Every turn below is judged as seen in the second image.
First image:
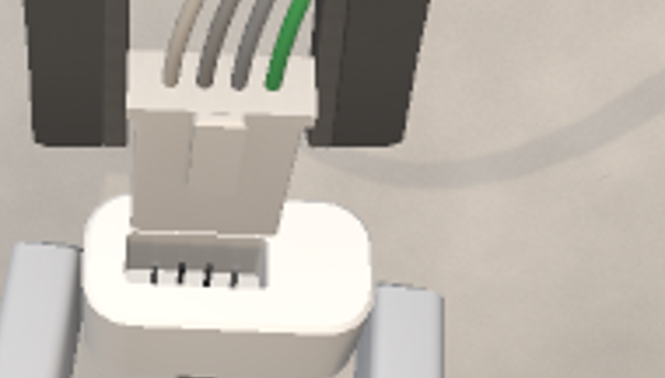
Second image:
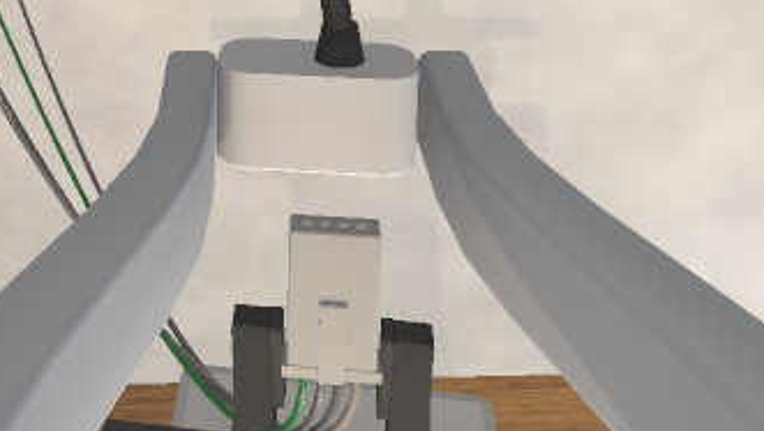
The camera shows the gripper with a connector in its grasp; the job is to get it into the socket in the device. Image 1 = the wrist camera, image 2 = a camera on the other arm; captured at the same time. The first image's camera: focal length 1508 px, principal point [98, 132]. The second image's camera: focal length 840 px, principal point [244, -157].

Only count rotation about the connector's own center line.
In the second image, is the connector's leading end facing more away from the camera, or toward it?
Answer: Toward
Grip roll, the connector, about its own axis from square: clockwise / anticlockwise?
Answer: Anticlockwise
